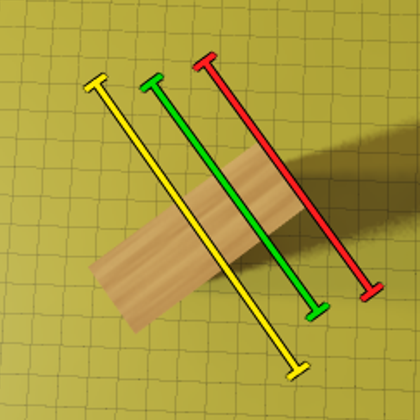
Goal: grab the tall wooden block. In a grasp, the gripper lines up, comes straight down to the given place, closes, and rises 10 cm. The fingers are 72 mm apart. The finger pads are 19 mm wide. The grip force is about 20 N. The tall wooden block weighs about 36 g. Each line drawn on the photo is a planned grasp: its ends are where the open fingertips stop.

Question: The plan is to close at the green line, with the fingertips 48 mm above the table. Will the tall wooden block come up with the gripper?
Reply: Yes.
